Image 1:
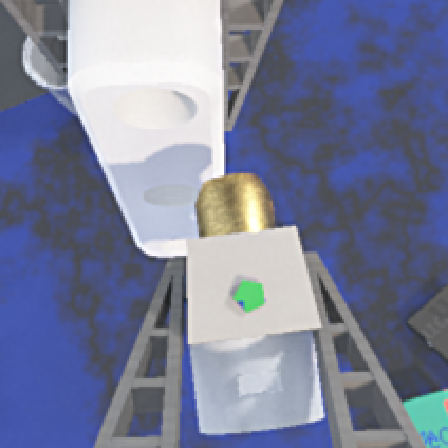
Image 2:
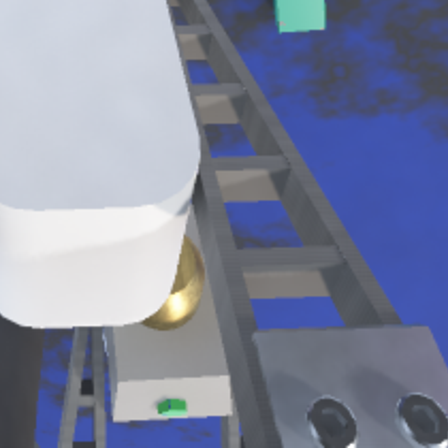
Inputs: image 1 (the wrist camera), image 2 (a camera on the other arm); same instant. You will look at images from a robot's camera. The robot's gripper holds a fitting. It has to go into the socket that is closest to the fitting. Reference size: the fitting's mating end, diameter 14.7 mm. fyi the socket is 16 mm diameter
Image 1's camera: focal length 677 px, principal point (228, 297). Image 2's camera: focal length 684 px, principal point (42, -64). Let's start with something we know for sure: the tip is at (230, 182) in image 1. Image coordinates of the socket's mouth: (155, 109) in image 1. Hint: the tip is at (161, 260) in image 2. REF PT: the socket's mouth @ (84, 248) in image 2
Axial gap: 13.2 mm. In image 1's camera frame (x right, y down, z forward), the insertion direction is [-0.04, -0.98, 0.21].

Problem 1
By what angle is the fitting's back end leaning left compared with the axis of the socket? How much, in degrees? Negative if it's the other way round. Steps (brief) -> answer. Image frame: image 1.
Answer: Tip at (230, 182)
30 mm back along its center line: (250, 338)
If it were straight, that would be at (237, 338)
The difference has a component of 14.8 px right
At about 5.44 px/mm, that's 14.8 / 5.44 = 2.7 mm
Its back end leans asin(2.7 / 30) = 5° that way, so its tip points left
=> -5
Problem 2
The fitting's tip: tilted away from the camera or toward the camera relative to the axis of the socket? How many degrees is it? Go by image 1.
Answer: Toward, 7 deg
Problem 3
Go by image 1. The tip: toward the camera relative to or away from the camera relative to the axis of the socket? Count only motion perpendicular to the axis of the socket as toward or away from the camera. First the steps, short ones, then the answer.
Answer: Image 1: tip at (230, 182), socket at (155, 109)
Image 2: tip at (161, 260), socket at (84, 248)
Let g be the gap along the axis, d the offset away from image 1's camera, and s the offset to the right in image 1
s ≈ 13.8 mm
In image 1 it looks 13.1 mm out along the axis: 0.89 g + 0.46 d - 0.03 s = 13.1
In image 2 it looks 0.9 mm out along the axis: 0.46 g - 0.88 d - 0.13 s = 0.9
Solving: g = 13.2 mm, d = 3.8 mm
=> Away
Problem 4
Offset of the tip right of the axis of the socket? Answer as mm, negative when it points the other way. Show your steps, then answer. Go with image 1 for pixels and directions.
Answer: Tip at (230, 182), socket at (155, 109)
Gap along the axis ≈ 13.2 mm
Pushed straight in, it lands at (227, 117)
Its miss has a component of 72.2 px right
Scale that way ≈ 5.24 px/mm
Offset = 72.2 / 5.24 = 13.8 mm
=> 13.8
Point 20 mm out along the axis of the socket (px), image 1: (157, 211)
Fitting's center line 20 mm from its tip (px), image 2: (159, 298)
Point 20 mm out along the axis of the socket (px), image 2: (82, 307)
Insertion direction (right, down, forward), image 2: [-0.02, -0.79, -0.62]
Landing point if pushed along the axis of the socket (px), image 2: (169, 218)
